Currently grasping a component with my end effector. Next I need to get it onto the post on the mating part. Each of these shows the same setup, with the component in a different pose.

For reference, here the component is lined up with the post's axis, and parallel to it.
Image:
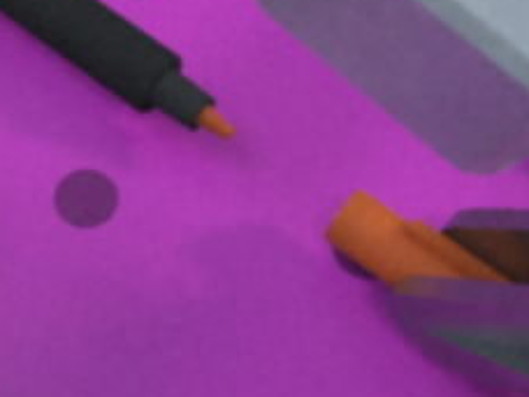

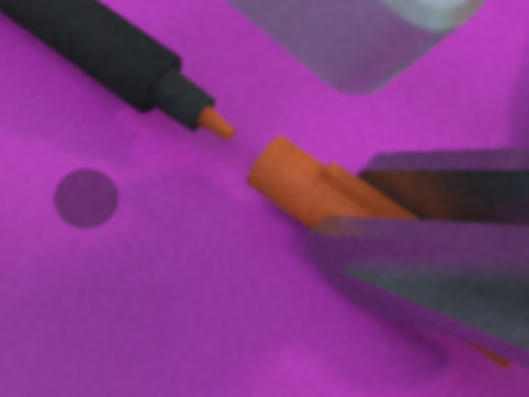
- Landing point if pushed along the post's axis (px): (231, 135)

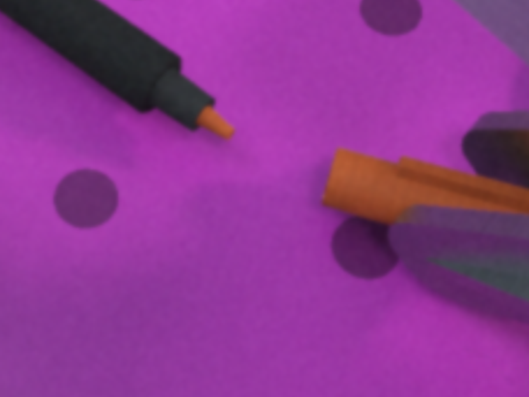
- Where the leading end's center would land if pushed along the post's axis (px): (246, 118)

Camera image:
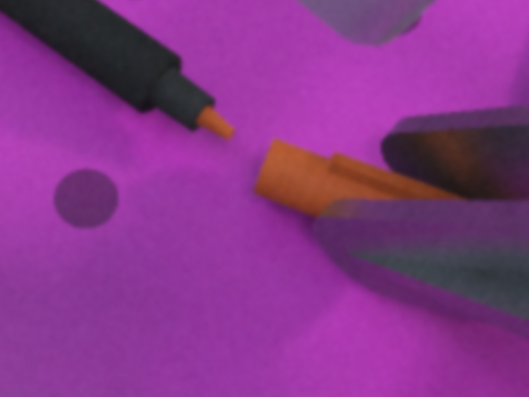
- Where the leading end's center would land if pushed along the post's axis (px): (228, 141)

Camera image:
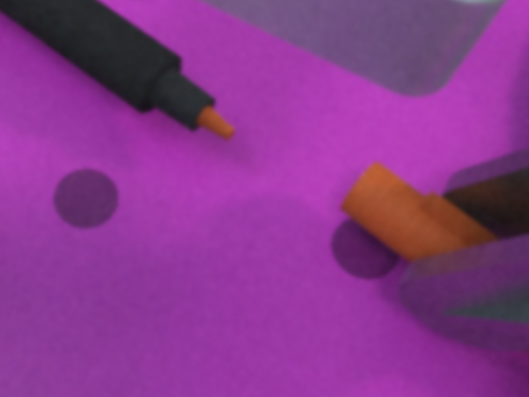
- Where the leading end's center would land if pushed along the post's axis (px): (252, 111)

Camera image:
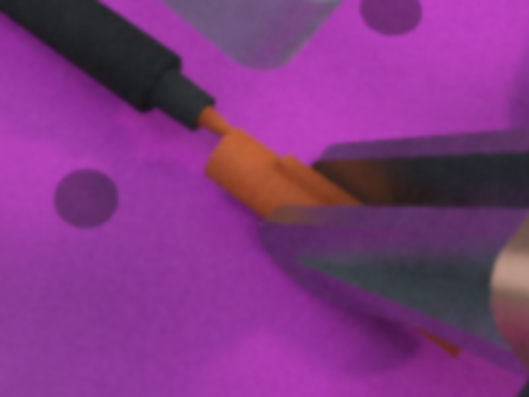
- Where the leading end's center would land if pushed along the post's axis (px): (220, 150)

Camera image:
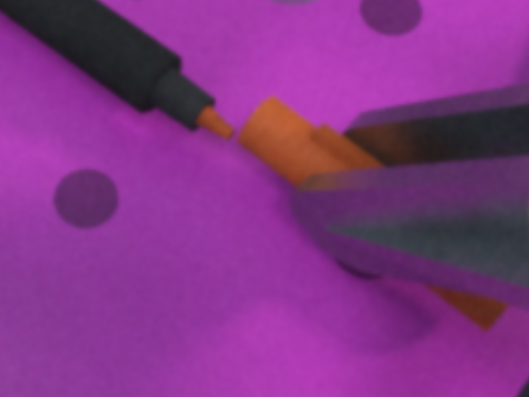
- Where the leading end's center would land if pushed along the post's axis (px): (247, 113)

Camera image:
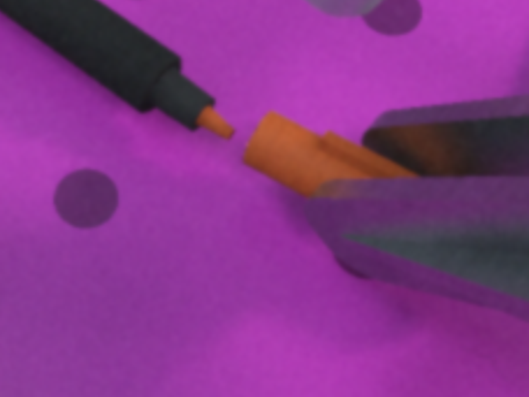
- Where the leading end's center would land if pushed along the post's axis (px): (234, 120)
